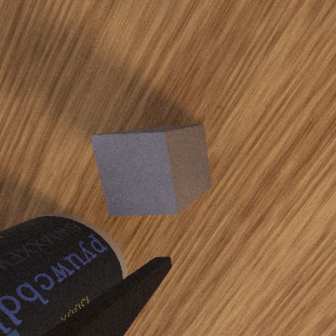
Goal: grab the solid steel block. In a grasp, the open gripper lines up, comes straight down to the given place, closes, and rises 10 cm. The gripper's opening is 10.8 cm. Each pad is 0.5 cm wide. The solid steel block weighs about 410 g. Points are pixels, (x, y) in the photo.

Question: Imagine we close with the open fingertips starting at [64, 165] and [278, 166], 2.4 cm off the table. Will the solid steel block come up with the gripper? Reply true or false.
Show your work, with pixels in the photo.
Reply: Way in: clear.
The fingers overlap it by 2.3 cm from their tips.
Width at the pads: 3.0 cm
Once gripped, the pads press on it head-on.
Weight: about 410 g
Center of mass: [161, 165], 0.1 cm horizontally from the middle of where it's gripped
The pads can hold that.
Answer: true
